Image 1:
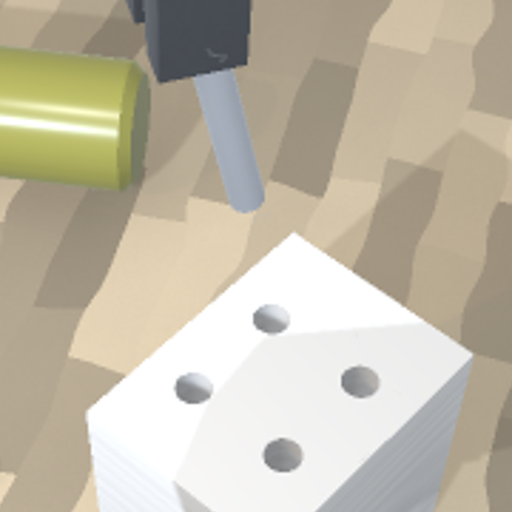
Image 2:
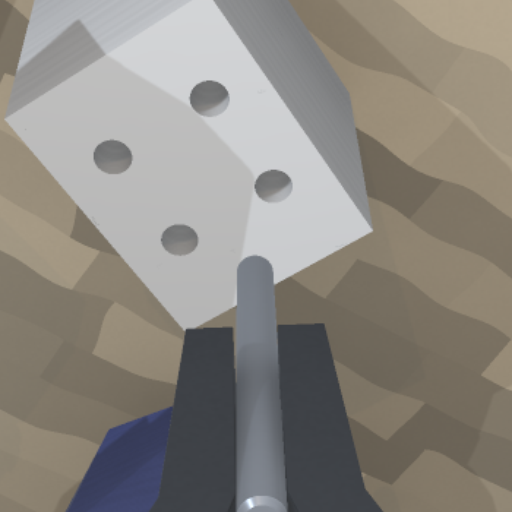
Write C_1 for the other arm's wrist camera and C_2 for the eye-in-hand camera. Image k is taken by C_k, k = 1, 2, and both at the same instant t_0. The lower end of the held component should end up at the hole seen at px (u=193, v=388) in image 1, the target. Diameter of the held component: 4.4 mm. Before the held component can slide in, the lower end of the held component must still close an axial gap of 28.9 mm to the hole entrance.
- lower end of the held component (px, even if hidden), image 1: (247, 201)
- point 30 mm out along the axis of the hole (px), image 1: (190, 241)
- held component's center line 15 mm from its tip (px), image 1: (225, 117)
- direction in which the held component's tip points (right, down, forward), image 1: [0.20, 0.45, 0.87]
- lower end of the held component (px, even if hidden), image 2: (254, 270)
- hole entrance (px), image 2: (209, 98)
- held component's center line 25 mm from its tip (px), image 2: (257, 359)
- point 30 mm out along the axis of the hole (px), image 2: (209, 215)
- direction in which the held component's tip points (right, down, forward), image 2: [-0.04, -0.46, 0.89]
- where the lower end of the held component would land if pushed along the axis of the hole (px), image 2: (249, 155)
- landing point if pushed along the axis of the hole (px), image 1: (243, 344)

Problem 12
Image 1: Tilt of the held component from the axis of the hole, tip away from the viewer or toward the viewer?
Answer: away

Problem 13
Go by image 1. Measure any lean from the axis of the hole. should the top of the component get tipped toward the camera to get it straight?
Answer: no

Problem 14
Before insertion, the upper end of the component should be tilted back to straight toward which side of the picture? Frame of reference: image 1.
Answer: Right

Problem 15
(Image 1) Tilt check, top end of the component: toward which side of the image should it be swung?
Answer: Right

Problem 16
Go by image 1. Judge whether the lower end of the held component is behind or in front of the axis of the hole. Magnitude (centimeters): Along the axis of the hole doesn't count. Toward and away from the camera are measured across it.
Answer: behind, 0.74 cm

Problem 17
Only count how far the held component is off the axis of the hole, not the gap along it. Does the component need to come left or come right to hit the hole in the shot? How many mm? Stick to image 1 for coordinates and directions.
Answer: Left, 6.8 mm

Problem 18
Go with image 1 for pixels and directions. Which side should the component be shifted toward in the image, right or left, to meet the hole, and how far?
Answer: Left, 6.8 mm
